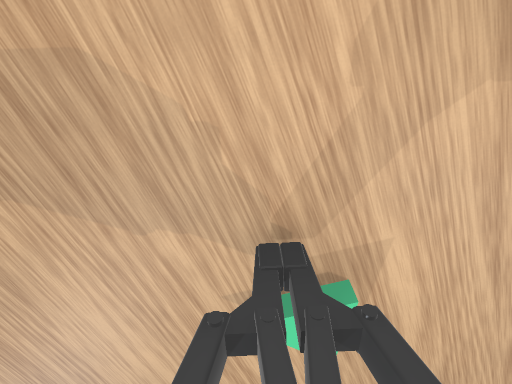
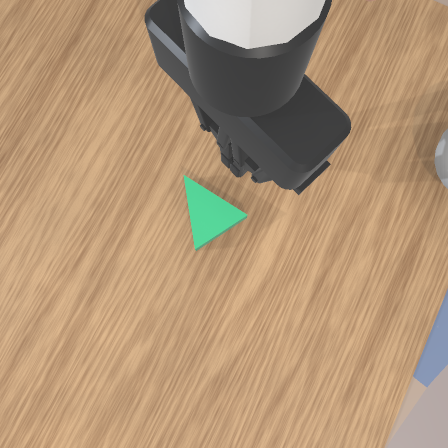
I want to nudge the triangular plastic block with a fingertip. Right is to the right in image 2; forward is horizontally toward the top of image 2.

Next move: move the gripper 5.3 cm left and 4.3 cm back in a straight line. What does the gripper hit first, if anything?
The triangular plastic block
